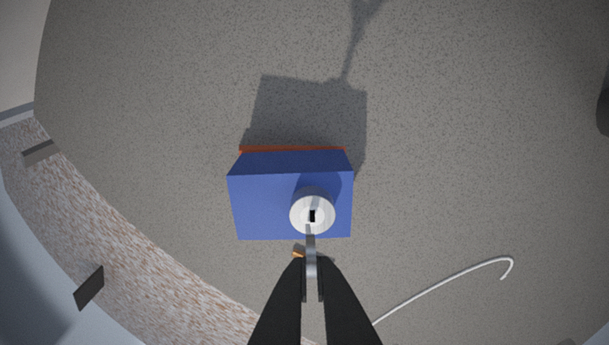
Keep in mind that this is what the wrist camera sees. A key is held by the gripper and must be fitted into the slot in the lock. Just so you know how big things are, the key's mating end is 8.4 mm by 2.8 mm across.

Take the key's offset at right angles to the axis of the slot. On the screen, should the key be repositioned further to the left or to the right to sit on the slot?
It should be repositioned further to the right.
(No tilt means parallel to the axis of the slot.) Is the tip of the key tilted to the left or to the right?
The tip is tilted to the left.
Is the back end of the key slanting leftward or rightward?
It slants rightward.
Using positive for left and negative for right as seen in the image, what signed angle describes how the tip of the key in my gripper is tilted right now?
2°
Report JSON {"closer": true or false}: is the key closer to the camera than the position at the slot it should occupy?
{"closer": false}
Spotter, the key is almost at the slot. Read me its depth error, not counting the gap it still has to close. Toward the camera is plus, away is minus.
-6.7 mm
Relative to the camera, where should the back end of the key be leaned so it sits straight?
Away from the camera
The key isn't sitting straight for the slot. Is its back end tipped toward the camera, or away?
Toward
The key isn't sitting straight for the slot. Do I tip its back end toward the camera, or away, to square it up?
Away
